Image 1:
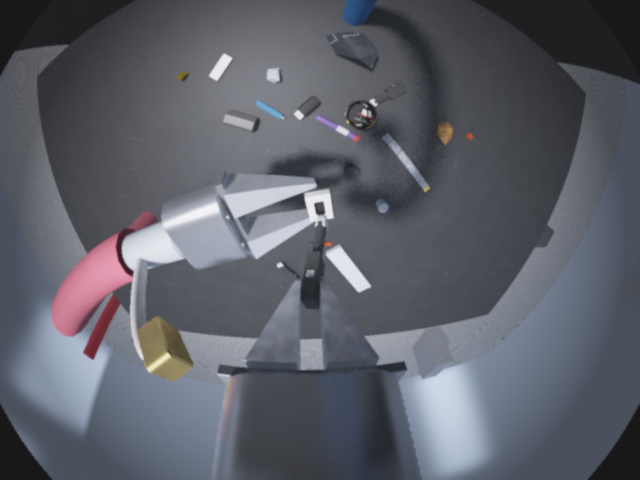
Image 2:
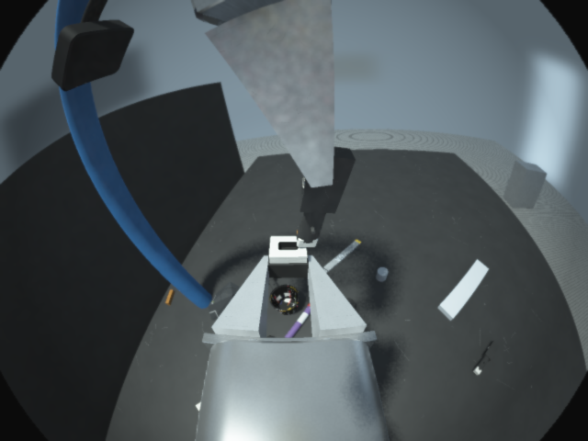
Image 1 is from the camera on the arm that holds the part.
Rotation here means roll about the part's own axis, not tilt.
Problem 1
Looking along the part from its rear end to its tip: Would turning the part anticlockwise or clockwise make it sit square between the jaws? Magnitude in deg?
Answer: Clockwise, 12.9 deg
